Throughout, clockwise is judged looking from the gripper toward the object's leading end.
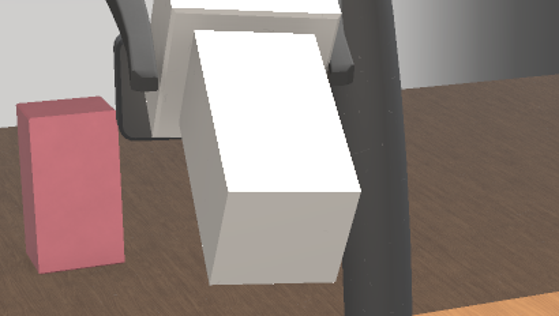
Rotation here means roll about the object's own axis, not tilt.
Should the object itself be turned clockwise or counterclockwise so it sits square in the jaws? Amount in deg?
clockwise, 6 degrees

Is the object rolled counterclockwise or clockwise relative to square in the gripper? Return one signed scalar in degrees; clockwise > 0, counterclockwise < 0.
-6
